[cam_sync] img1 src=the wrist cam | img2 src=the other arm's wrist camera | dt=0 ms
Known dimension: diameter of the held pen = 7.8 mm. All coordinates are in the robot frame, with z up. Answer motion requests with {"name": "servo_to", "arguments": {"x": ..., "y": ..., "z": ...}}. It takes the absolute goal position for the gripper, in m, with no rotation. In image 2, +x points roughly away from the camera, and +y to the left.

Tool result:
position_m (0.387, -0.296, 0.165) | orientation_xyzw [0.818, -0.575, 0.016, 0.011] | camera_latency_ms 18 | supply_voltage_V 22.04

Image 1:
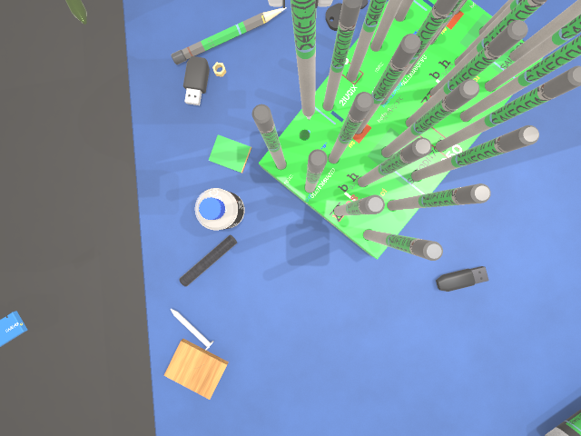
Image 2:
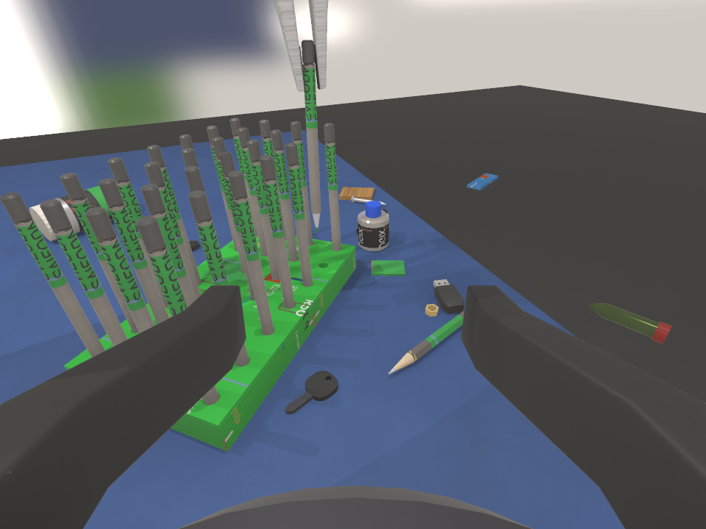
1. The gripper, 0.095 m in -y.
{"name": "servo_to", "arguments": {"x": 0.387, "y": -0.391, "z": 0.165}}
